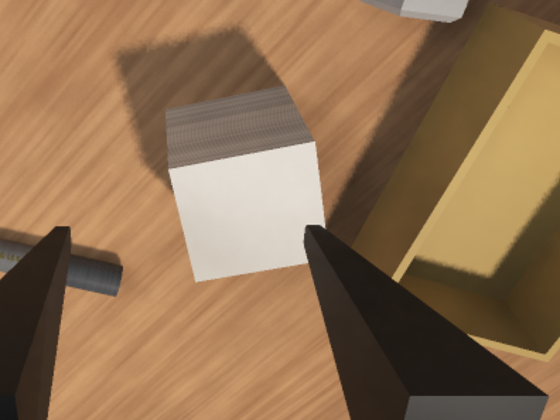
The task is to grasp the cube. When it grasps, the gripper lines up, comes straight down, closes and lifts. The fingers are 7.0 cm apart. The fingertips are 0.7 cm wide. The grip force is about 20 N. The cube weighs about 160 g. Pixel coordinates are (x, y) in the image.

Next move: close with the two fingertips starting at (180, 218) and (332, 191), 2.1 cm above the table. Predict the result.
It's held firmly, and lifts cleanly.
